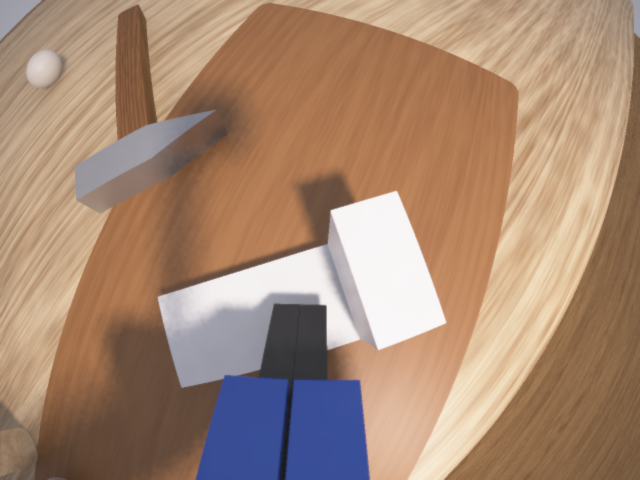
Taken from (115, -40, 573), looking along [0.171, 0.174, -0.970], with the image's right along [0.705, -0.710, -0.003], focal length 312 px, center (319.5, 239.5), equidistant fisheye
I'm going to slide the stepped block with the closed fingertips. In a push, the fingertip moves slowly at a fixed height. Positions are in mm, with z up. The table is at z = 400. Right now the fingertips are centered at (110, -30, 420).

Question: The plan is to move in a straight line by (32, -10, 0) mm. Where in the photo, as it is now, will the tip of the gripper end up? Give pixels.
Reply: (360, 279)

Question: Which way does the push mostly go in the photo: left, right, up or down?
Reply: right

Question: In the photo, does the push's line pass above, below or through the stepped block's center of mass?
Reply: Through it

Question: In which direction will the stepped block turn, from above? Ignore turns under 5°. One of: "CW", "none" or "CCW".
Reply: none
